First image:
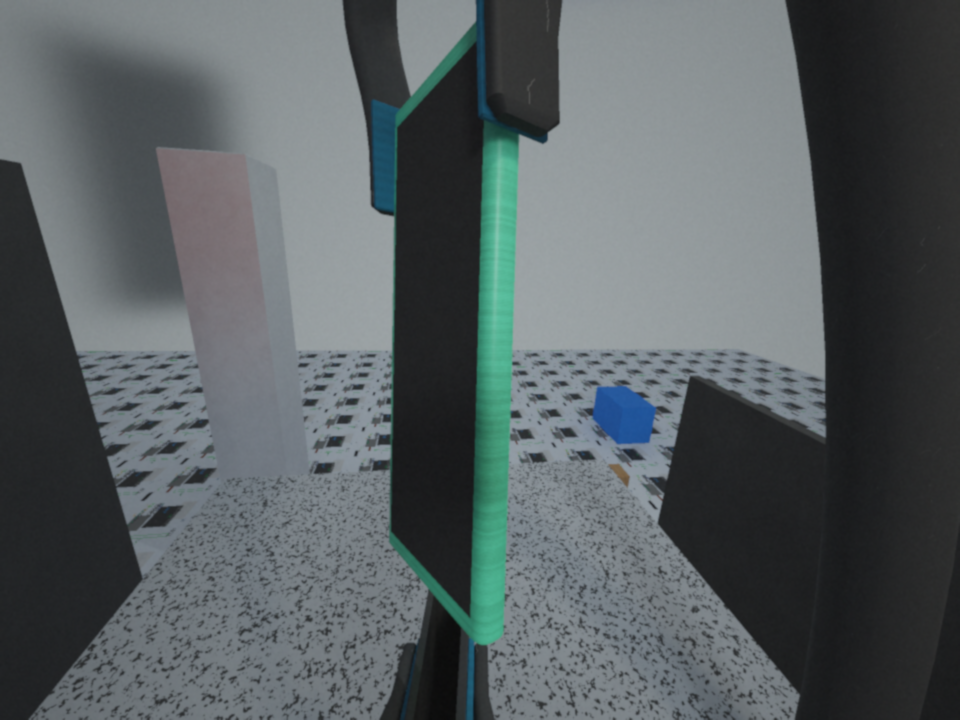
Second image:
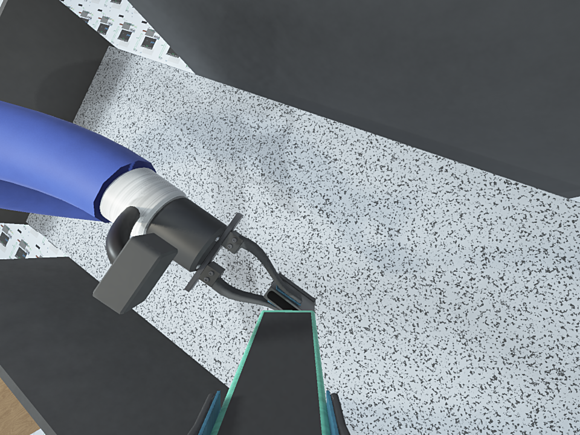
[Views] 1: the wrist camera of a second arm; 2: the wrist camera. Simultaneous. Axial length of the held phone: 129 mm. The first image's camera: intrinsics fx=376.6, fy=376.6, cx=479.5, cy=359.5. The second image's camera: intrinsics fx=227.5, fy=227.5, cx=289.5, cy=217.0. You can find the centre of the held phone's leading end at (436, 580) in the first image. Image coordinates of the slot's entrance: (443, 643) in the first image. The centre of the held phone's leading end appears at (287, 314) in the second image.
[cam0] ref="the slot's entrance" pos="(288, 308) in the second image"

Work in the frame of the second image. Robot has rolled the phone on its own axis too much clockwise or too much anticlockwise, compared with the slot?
anticlockwise

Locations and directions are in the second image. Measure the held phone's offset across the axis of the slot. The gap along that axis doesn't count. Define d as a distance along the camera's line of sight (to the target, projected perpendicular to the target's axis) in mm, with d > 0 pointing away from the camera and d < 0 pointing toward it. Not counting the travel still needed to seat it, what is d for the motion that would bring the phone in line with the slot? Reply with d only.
1.5

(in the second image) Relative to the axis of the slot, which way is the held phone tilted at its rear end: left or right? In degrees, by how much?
4° right

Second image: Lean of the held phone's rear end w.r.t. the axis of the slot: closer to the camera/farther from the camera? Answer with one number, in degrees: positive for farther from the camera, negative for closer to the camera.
3

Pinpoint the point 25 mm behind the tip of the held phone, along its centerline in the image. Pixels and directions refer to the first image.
(438, 488)

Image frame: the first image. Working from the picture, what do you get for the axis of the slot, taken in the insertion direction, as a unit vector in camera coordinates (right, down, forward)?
[0.00, 0.99, 0.13]

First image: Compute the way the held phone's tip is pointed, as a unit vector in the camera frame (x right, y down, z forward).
[-0.03, 1.00, 0.05]

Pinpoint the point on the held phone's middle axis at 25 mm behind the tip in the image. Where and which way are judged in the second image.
(285, 327)

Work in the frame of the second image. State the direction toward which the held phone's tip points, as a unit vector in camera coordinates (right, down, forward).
[0.05, -0.02, 1.00]

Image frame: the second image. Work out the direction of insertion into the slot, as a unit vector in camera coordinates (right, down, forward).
[0.10, 0.05, 0.99]

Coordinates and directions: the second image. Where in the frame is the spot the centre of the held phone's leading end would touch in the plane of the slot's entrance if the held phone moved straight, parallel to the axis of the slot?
(289, 307)

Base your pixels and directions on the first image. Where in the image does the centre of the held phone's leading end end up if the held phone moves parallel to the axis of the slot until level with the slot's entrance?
(437, 642)
